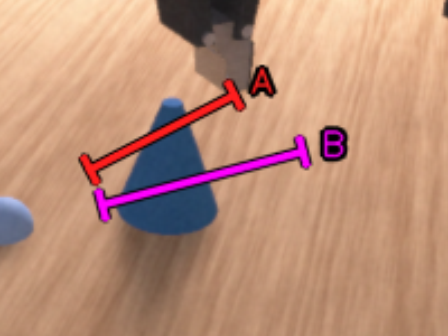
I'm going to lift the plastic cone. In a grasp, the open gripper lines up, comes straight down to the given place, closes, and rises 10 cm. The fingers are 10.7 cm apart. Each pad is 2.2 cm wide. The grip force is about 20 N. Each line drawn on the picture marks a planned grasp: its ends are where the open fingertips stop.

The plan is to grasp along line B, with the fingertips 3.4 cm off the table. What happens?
The fingers miss it, and close on air.
